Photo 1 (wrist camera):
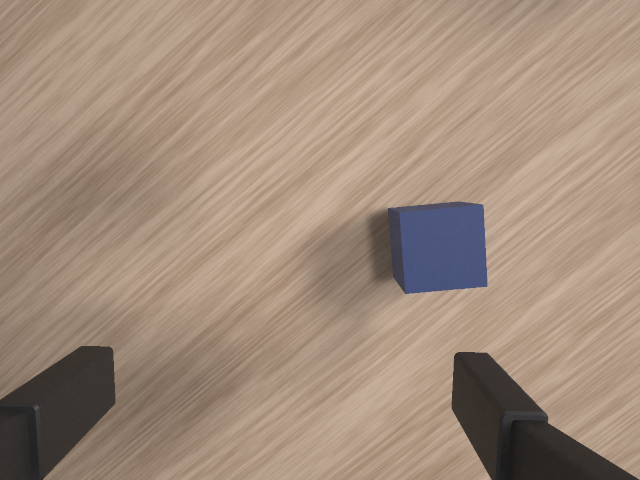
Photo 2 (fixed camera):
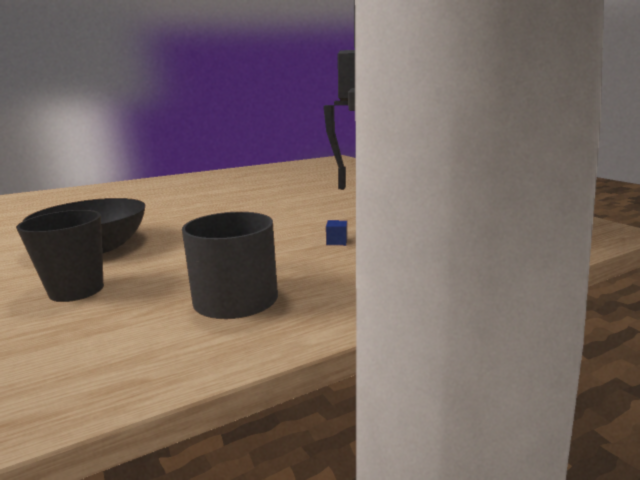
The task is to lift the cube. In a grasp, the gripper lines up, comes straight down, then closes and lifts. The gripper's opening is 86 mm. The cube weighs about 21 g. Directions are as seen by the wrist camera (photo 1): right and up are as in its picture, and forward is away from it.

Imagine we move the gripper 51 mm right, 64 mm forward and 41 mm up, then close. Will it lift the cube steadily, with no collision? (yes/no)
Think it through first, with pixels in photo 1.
Open fingertips: [315, 224] and [532, 227]
Their height above the table: 3 mm
Way in: clear.
The fingers overlap it by 26 mm from their tips.
Width at the pads: 29 mm
Once gripped, the pads press on it about 5° from head-on.
Weight: about 21 g
Center of mass: [433, 244], 6 mm horizontally from the middle of where it's gripped
The pads can hold that.
Answer: yes
